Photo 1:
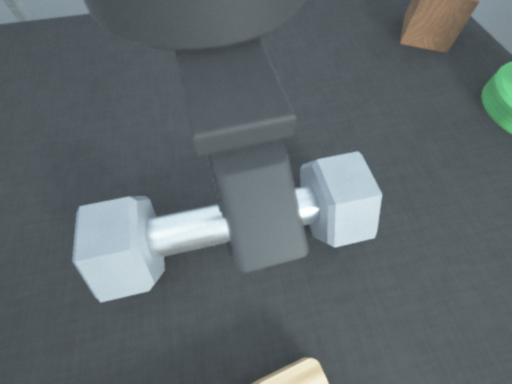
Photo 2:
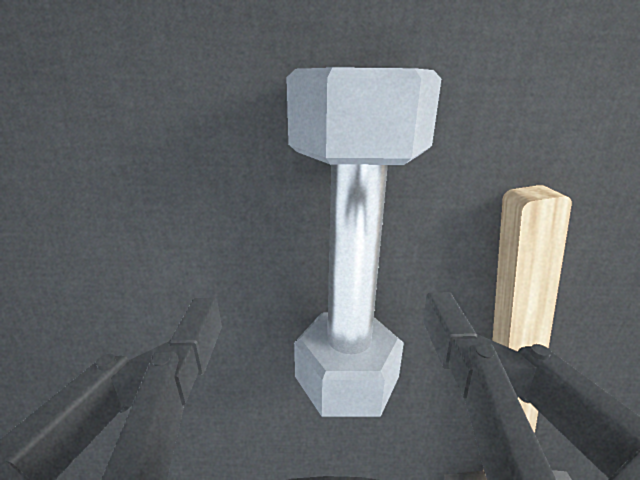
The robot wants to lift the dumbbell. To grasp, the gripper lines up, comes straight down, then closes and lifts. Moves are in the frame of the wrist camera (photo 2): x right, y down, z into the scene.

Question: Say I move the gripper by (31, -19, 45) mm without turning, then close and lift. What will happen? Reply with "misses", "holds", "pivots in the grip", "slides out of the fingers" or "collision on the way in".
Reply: holds

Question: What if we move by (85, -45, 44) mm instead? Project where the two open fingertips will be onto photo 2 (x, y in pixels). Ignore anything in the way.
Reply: (419, 202) and (571, 198)

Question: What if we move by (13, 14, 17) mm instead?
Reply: (262, 338) and (442, 334)

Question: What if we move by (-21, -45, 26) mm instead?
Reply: (187, 198) and (357, 194)

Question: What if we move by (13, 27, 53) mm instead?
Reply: (274, 343) and (418, 339)

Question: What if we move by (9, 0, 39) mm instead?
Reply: (262, 295) and (418, 291)

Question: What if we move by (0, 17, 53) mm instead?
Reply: (249, 323) and (393, 320)
